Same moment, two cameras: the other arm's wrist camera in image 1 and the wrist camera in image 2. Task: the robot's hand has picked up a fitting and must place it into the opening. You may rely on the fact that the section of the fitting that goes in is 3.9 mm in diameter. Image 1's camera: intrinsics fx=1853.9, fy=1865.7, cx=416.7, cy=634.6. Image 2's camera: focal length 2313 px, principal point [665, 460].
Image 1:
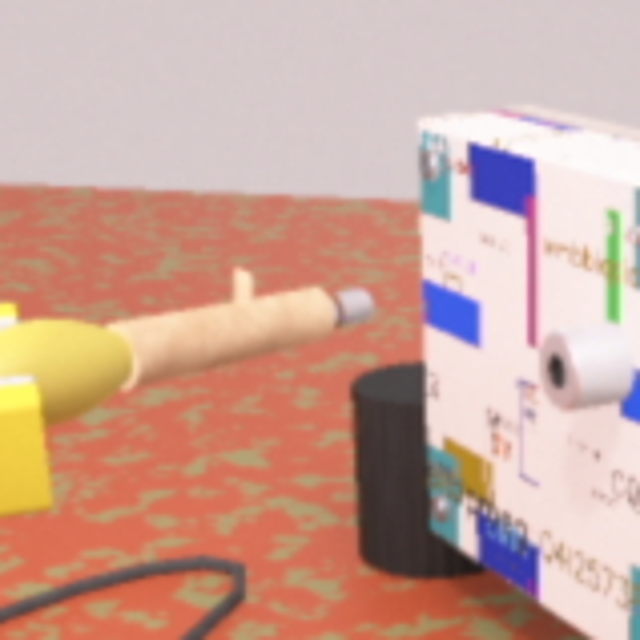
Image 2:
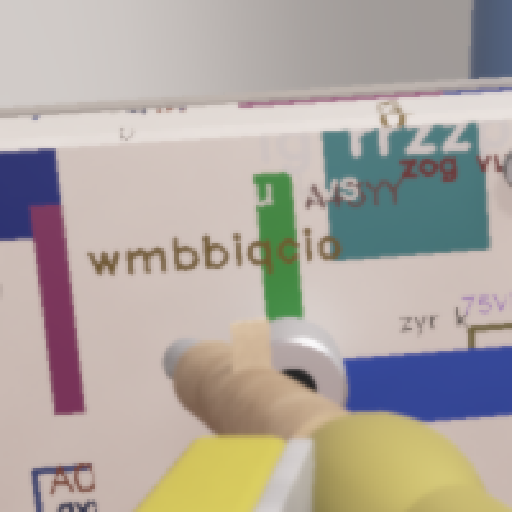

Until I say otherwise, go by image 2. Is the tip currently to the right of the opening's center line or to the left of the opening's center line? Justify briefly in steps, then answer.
Tip at [185, 360], opening at [292, 391]
Gap along the axis ≈ 21.6 mm
Pushed straight in, it lands at [188, 298]
Its miss has a component of 99.1 px to the left
Scale that way ≈ 11.37 px/mm
Offset = 99.1 / 11.37 = 8.7 mm
Answer: Left
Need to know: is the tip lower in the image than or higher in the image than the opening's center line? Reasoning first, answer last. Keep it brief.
Tip at [185, 360], opening at [292, 391]
Gap along the axis ≈ 21.6 mm
Pushed straight in, it lands at [188, 298]
Its miss has a component of 98.1 px toward the top of the picture
Scale that way ≈ 10.85 px/mm
Offset = 98.1 / 10.85 = 9.0 mm
Answer: Higher
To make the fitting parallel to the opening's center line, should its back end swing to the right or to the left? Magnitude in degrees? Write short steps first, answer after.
Tip at [185, 360]
30 mm back along its center line: [311, 448]
If it were straight, that would be at [181, 474]
The difference has a component of 131.2 px to the right
At about 14.92 px/mm, that's 131.2 / 14.92 = 8.8 mm
Its back end leans asin(8.8 / 30) = 17° that way, so its tip points to the left
Answer: 17° left
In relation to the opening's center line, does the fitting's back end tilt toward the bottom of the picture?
No
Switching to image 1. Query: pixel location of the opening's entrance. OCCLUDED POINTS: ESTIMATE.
[556, 371]
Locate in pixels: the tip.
[362, 304]
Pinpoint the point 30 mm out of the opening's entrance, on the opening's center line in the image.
[329, 409]
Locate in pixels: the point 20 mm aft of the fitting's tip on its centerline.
[227, 333]
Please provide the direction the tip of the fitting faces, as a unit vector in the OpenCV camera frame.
[0.74, -0.27, 0.62]
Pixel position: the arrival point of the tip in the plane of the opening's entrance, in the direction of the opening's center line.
[522, 281]
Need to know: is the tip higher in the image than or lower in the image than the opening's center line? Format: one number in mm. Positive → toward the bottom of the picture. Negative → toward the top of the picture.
-11.3
